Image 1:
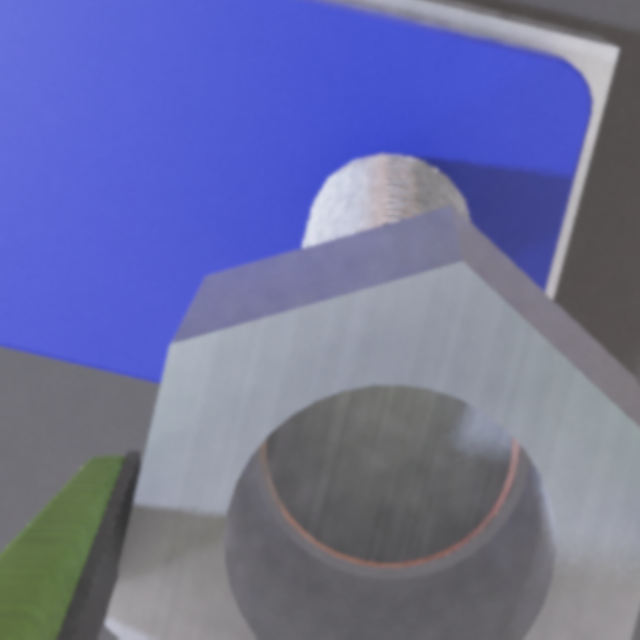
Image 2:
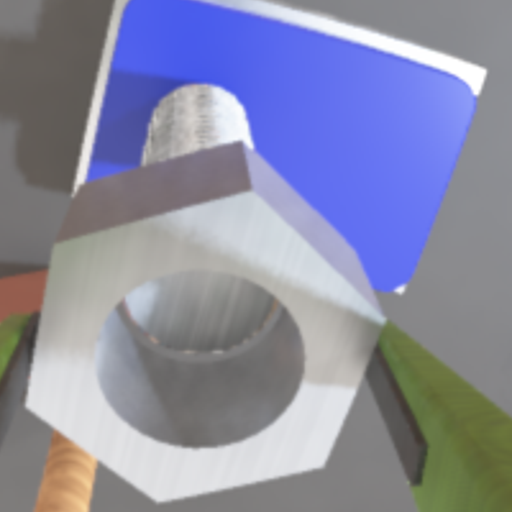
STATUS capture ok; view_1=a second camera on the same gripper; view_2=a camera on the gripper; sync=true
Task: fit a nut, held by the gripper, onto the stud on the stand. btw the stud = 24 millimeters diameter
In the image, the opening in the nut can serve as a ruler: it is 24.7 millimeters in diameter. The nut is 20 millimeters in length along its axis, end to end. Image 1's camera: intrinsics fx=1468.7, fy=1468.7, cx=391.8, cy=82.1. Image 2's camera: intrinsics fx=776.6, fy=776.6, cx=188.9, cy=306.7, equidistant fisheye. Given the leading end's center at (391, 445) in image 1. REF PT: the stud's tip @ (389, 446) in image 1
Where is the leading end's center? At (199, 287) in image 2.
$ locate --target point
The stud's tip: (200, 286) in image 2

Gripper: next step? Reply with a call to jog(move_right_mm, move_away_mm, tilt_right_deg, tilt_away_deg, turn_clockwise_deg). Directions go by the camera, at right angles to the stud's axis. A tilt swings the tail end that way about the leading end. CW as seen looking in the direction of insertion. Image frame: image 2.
jog(0.2, -0.1, 0, 0, 0)
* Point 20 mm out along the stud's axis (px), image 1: (388, 544)
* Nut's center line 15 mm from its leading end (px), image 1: (390, 515)
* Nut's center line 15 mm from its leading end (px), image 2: (199, 342)
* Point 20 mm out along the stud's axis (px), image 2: (201, 361)
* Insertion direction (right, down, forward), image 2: [0.01, -0.47, 0.88]
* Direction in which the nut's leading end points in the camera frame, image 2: [0.01, -0.47, 0.88]
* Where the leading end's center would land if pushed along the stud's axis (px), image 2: (199, 286)
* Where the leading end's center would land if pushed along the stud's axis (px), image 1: (391, 444)
